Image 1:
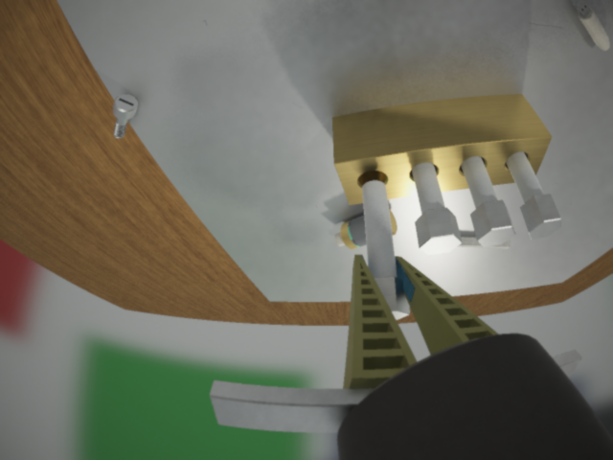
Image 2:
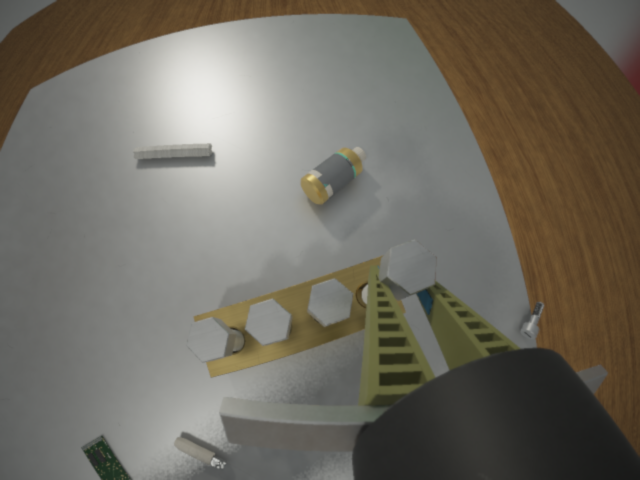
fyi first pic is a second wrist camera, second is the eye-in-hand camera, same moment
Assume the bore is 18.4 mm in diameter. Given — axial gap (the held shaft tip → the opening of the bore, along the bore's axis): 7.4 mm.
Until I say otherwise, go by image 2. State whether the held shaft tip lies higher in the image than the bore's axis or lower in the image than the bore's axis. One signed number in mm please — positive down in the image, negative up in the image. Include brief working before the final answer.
Tip at (372, 295), bore at (369, 294)
Gap along the axis ≈ 7.4 mm
Pushed straight in, it lands at (370, 296)
Its miss has a component of 2.0 px down in the image
Scale that way ≈ 1.38 px/mm
Offset = 2.0 / 1.38 = 1.4 mm
So: 1.4
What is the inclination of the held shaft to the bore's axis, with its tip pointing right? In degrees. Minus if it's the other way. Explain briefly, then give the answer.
Tip at (372, 295)
50 mm back along its center line: (393, 280)
If it were straight, that would be at (393, 280)
The difference has a component of 0.0 px left
At about 1.8 px/mm, that's 0.0 / 1.8 = 0.0 mm
Its back end leans asin(0.0 / 50) = 0° that way
So: 0
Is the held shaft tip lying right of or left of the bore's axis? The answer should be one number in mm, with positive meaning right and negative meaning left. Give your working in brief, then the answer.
Tip at (372, 295), bore at (369, 294)
Gap along the axis ≈ 7.4 mm
Pushed straight in, it lands at (370, 296)
Its miss has a component of 0.4 px right
Scale that way ≈ 1.37 px/mm
Offset = 0.4 / 1.37 = 0.3 mm
So: 0.3
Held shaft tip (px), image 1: (373, 188)
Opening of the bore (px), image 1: (372, 180)
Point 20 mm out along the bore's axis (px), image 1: (375, 206)
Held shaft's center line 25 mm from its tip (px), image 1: (377, 222)
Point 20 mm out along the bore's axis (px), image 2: (376, 289)
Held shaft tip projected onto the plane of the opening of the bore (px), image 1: (372, 179)
